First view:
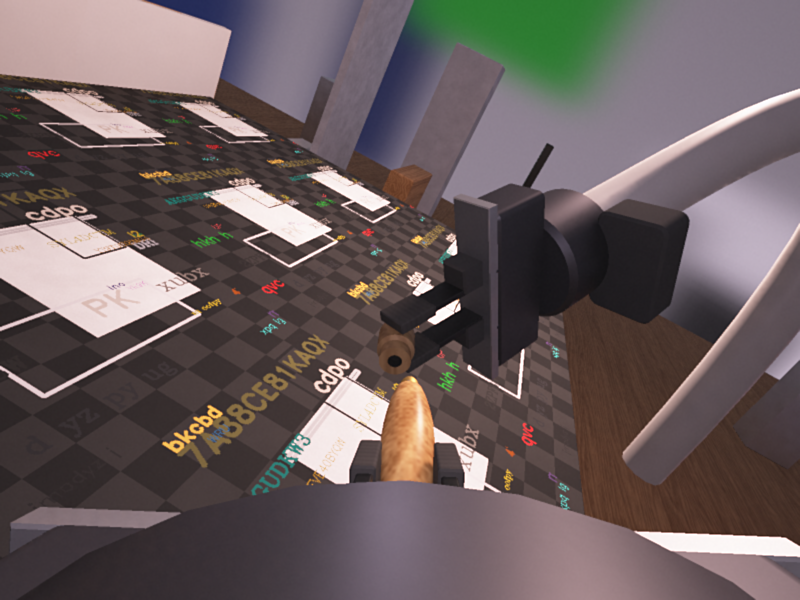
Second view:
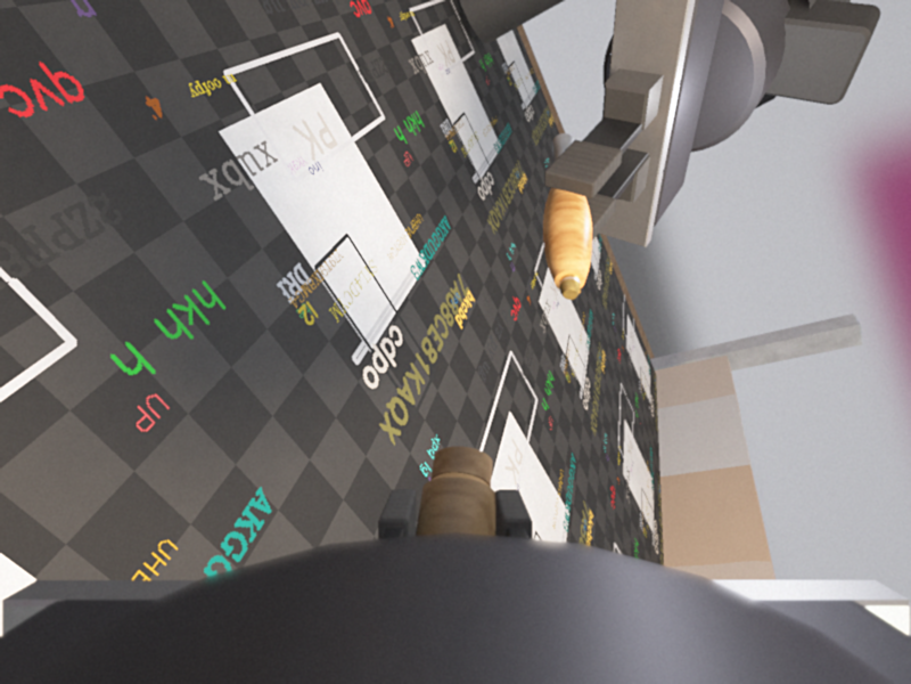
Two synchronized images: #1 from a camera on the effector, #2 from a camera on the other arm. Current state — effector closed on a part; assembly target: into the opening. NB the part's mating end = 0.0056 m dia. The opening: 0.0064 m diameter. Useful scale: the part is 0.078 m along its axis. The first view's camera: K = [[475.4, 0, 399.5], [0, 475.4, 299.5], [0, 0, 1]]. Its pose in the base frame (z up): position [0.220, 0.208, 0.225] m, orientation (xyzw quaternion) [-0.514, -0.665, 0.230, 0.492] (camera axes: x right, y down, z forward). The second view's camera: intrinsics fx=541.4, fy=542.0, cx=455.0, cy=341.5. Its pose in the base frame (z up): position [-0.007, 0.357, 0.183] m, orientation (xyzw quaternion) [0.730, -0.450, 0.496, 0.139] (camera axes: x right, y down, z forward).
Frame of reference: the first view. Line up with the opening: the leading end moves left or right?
left

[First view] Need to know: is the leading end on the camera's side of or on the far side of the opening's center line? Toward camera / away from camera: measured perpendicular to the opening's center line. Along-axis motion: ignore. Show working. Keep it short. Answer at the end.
The first view: leading end at (409, 381), opening at (394, 361)
The second view: leading end at (570, 294), opening at (463, 461)
Let g be the gap along the axis, d the offset away from the first view's camera, and s the offset to the right in the first view
s ≈ 5.8 mm
In the first view it looks 5.9 mm out along the axis: 0.57 g + 0.82 d - 0.02 s = 5.9
In the second view it looks 47.9 mm out along the axis: 0.89 g - 0.09 d + 0.45 s = 47.9
Solving: g = 48.2 mm, d = -26.2 mm
Final answer: camera's side
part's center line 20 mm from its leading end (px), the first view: (408, 424)
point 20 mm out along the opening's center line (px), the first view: (392, 390)
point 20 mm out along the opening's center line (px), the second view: (470, 391)
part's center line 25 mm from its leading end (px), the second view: (567, 236)
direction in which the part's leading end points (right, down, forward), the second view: [-0.10, 0.77, -0.63]
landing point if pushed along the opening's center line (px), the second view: (576, 450)
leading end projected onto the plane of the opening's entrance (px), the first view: (411, 309)

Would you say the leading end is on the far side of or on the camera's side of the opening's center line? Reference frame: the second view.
camera's side
